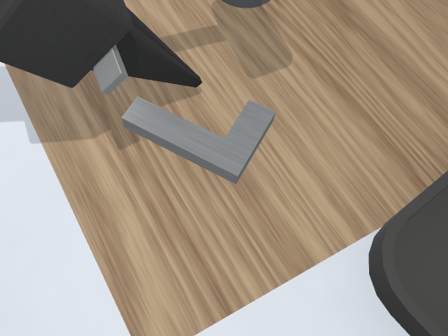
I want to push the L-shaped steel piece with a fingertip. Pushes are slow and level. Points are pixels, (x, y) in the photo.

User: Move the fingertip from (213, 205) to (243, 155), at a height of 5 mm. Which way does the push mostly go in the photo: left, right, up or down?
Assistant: up

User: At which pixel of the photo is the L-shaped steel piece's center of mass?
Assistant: (203, 136)

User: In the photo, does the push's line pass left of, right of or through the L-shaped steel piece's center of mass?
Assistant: Right of it

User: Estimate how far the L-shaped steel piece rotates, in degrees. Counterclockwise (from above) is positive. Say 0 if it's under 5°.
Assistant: 20
